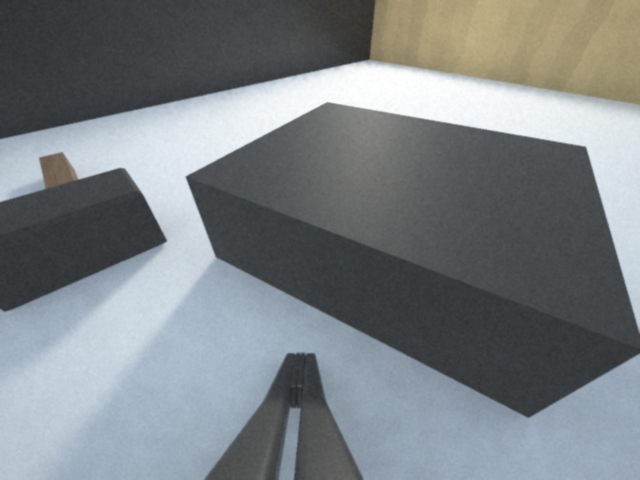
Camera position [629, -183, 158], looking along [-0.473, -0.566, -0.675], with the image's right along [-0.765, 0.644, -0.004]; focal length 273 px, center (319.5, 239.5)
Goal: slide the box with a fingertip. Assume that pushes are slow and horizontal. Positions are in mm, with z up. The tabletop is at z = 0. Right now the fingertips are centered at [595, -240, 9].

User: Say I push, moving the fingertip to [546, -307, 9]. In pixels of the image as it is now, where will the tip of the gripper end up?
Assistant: [298, 253]

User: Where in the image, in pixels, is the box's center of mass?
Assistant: [392, 204]

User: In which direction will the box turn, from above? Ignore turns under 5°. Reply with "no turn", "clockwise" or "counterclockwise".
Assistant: clockwise
